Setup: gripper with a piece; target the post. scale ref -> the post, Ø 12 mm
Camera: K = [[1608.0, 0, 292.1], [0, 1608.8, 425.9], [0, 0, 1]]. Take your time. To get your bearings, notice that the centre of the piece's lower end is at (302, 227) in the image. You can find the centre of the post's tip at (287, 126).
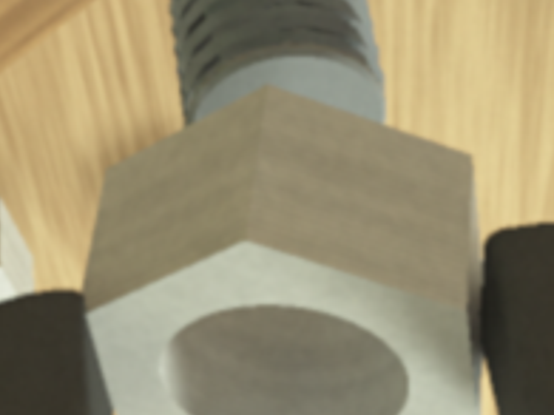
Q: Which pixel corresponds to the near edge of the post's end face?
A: (275, 54)

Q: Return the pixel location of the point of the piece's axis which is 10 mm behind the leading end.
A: (284, 378)

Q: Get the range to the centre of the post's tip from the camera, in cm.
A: 9.3 cm

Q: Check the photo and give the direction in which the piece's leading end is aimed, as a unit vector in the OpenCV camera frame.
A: [0.09, -0.83, 0.54]

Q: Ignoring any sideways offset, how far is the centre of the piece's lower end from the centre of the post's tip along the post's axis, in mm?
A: 7.4 mm

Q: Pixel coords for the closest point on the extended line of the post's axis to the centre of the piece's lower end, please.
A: (304, 226)

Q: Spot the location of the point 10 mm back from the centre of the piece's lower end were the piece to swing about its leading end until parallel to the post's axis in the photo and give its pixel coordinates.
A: (326, 378)

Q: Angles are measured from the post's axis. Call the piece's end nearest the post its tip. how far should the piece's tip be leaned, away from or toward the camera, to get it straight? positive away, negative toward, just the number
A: -2°

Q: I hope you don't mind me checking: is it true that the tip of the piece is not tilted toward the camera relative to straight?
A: Yes
